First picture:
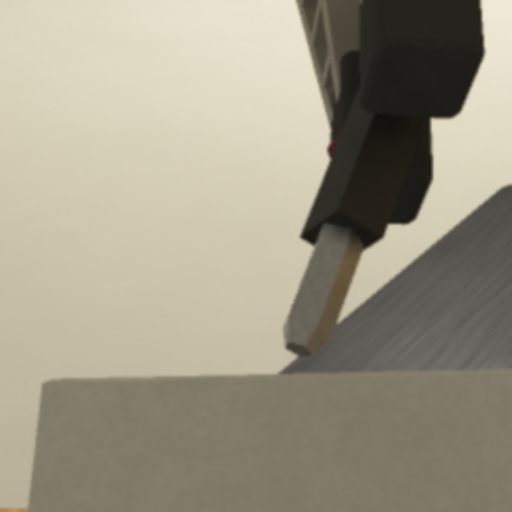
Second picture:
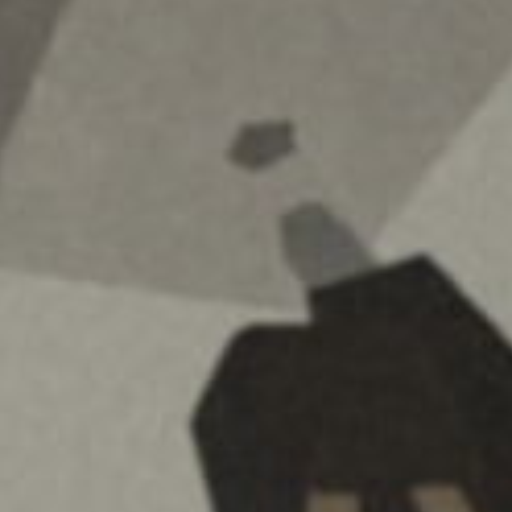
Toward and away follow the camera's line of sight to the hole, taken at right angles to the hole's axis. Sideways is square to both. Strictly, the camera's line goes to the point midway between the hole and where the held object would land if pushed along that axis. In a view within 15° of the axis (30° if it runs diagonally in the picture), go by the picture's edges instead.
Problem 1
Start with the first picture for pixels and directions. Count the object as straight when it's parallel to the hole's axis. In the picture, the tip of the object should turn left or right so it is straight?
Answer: right

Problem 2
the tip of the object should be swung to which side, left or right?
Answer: right

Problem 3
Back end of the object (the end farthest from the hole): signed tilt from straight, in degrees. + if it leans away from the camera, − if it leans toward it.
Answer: -2°

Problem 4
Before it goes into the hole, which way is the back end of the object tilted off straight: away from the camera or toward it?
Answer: The back end is tilted 2° toward the camera.

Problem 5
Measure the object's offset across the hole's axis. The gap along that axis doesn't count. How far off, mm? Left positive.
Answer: -1.3 mm

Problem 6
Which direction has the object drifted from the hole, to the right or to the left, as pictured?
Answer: It has drifted to the right.
